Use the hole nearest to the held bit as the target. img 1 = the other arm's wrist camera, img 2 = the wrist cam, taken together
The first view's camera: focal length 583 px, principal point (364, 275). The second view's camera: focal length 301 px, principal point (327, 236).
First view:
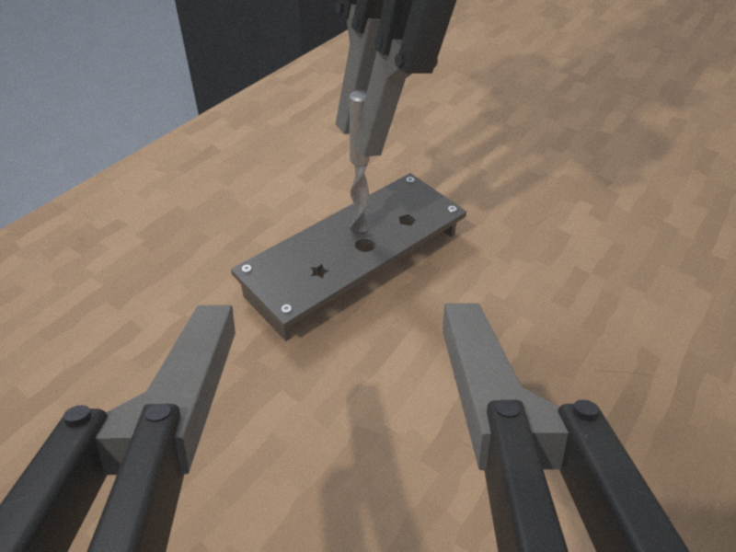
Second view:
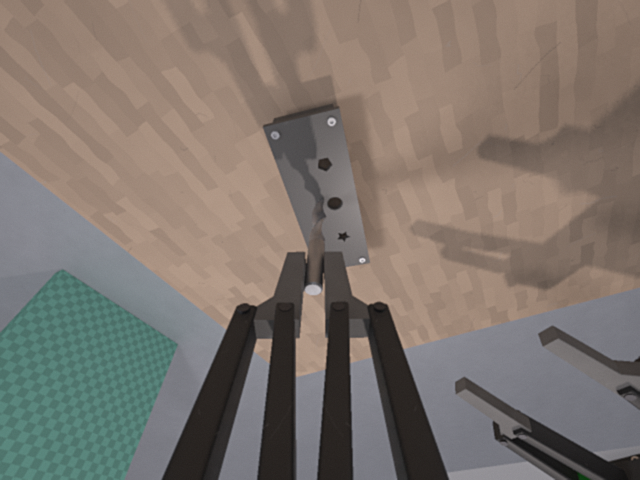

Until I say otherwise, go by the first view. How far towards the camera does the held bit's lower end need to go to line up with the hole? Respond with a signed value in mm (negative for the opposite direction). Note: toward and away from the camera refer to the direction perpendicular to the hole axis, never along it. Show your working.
The first view: leading end at (358, 229), hole at (365, 244)
The second view: leading end at (320, 203), hole at (334, 203)
Let g be the gap along the axis, d the offset away from the first view's camera, and s the offset to the right in the first view
s ≈ -3.3 mm
In the first view it looks 7.3 mm out along the axis: 0.72 g + 0.69 d + 0.01 s = 7.3
In the second view it looks -1.0 mm out along the axis: 0.55 g - 0.45 d - 0.7 s = -1.0
Solving: g = 1.4 mm, d = 9.1 mm
Answer: 9.1
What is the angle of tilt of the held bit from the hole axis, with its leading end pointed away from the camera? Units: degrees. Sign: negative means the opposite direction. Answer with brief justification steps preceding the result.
Leading end at (358, 229)
50 mm back along its center line: (359, 142)
If it were straight, that would be at (360, 145)
The difference has a component of 2.9 px further from the camera
At about 1.31 px/mm, that's 2.9 / 1.31 = 2.2 mm
Its back end leans asin(2.2 / 50) = 3° that way, so its leading end points nearer to the camera
Answer: -3
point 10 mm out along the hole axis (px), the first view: (365, 229)
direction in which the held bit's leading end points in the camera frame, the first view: [-0.01, 0.72, 0.70]
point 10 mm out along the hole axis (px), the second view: (335, 212)
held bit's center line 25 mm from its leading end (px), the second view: (318, 226)
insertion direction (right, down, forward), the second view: [-0.02, -0.64, 0.77]
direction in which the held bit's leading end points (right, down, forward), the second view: [0.03, -0.63, 0.78]
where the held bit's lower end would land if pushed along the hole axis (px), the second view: (320, 202)
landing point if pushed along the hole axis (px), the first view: (358, 231)
